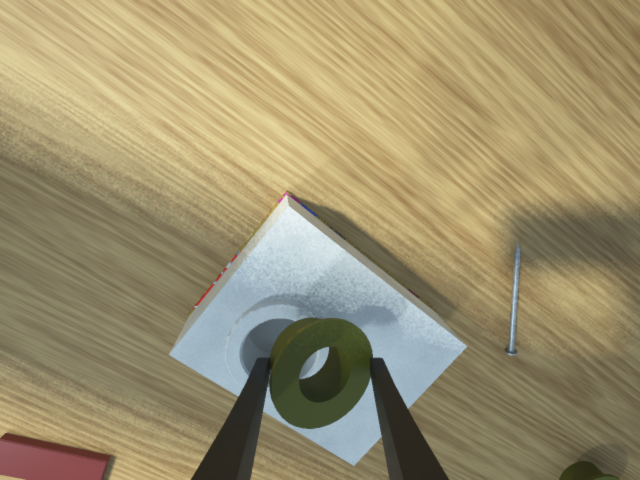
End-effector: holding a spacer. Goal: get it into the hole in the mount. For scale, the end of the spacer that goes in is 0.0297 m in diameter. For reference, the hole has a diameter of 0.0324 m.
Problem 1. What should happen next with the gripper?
Swing the spacer's rear end 21° left and 4° away from the camera, pivoting on its leading end. Shift the spacer 11 mm left and 7 mm away from the camera. Then push it straight in.

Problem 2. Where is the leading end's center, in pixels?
(305, 353)

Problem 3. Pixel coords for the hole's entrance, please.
(279, 353)

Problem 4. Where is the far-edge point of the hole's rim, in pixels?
(282, 386)

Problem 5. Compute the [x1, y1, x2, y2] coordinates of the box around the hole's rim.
[241, 319, 317, 386]

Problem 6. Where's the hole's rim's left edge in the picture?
(241, 357)

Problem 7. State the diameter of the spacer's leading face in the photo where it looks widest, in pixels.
78 px

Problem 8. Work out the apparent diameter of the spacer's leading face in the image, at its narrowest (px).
62 px

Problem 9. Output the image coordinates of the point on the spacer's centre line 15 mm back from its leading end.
(323, 372)

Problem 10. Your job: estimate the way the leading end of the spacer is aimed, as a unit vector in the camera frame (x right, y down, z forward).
[-0.45, -0.15, 0.88]

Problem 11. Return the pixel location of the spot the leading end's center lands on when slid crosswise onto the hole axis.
(279, 373)

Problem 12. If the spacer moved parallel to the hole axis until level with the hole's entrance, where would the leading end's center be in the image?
(303, 336)

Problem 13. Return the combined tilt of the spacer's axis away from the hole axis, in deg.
21°
